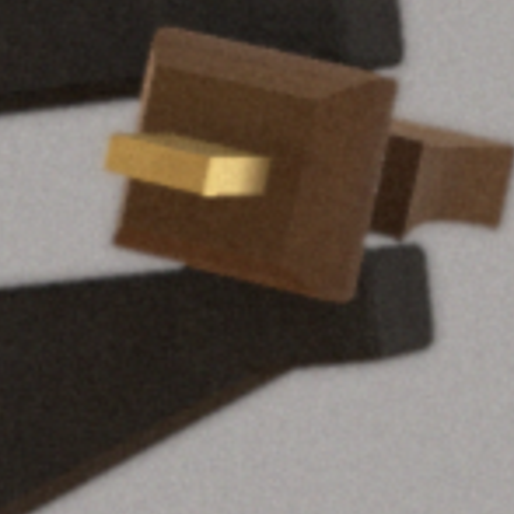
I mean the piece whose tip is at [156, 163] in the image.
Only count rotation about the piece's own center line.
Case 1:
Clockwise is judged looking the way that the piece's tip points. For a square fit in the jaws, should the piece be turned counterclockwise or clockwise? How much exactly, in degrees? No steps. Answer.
clockwise, 19°

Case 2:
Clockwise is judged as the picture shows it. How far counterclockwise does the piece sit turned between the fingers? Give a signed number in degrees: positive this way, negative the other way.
-19

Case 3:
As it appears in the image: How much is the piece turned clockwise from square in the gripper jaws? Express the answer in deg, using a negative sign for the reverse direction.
+19
